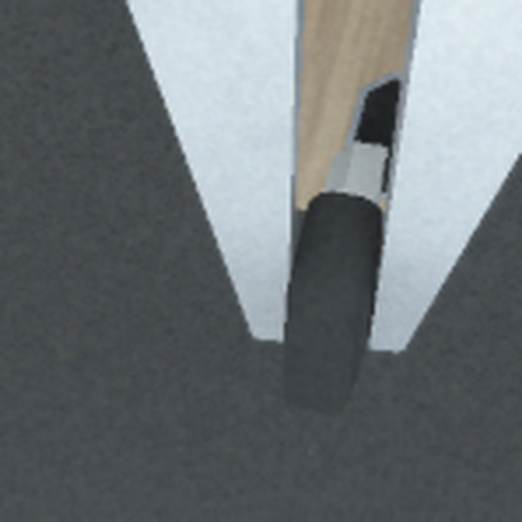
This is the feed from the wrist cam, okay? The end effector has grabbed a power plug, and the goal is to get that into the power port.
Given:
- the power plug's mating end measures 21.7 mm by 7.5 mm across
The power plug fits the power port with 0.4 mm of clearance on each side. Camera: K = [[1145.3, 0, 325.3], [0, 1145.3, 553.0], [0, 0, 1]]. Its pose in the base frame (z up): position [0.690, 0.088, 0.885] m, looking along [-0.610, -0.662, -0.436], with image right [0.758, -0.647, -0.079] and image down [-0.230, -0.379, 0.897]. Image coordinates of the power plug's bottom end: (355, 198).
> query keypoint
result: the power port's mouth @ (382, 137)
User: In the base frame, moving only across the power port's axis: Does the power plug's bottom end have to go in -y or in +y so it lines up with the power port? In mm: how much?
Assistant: -y, 3 mm
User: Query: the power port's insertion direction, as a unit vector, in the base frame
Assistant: [0.00, 0.00, -1.00]
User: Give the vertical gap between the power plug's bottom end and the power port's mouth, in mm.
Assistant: 13 mm
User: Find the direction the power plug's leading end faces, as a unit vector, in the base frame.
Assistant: [0.06, -0.09, -0.99]
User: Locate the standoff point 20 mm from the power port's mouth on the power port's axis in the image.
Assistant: (374, 238)
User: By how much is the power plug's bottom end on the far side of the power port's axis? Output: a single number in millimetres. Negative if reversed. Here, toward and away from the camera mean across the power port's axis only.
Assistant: -1
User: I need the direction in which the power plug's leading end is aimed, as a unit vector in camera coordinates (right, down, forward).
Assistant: [0.18, -0.87, 0.45]
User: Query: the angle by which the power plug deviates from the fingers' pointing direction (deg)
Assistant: 89°
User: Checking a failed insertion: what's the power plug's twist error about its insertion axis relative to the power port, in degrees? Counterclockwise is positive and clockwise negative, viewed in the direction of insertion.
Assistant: 8°
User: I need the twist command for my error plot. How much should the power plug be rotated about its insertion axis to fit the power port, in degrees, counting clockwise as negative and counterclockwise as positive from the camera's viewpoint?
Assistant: -8°
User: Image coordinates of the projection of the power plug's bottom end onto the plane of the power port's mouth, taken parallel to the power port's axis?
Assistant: (361, 132)
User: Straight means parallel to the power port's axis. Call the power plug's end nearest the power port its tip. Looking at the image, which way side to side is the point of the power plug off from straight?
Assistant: Right
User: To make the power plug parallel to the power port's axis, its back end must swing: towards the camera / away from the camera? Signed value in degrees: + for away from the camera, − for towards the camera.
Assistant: 1
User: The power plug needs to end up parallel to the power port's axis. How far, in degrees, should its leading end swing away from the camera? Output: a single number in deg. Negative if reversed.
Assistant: -1
